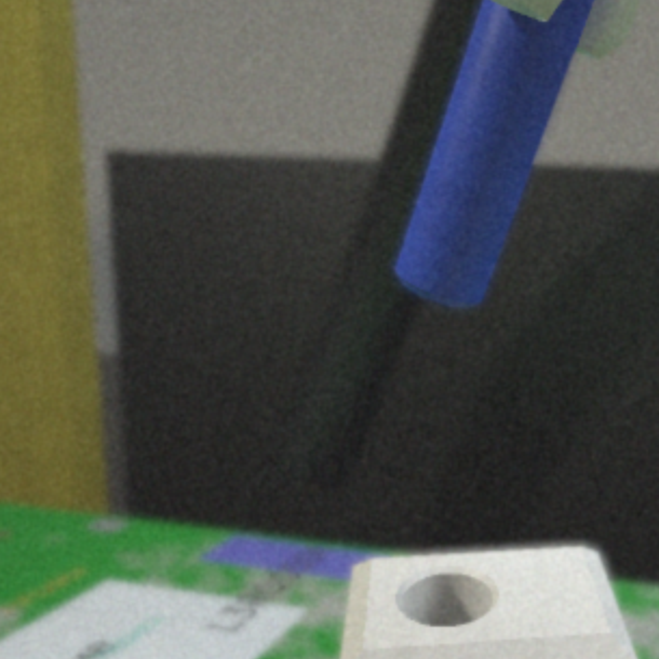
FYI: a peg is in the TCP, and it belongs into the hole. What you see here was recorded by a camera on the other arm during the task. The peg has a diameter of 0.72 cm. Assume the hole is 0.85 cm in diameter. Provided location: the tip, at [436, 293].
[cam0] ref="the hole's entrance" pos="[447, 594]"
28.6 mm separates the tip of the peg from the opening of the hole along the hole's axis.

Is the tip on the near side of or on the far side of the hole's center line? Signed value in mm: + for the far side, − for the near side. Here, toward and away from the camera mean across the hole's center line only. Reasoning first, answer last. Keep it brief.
Tip at [436, 293], hole at [447, 594]
Gap along the axis ≈ 28.6 mm
Pushed straight in, it lands at [448, 595]
Its miss has a component of 1.4 px to the near side
Scale that way ≈ 6.36 px/mm
Offset = 1.4 / 6.36 = 0.2 mm
=> -0.2

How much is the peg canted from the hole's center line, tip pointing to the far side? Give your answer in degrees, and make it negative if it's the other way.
0

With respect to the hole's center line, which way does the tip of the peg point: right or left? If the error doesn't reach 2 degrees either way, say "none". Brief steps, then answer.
Tip at [436, 293]
10 mm back along its center line: [479, 168]
If it were straight, that would be at [430, 159]
The difference has a component of 48.8 px right
At about 13.58 px/mm, that's 48.8 / 13.58 = 3.6 mm
Its rear end leans asin(3.6 / 10) = 21° that way, so its tip points left
=> left
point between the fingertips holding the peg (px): [543, 28]
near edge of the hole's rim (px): [448, 623]
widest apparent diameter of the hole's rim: 92 px
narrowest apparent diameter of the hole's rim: 54 px
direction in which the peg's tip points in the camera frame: [-0.36, 0.87, 0.35]
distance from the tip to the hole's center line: 0.2 mm
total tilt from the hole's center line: 21 degrees
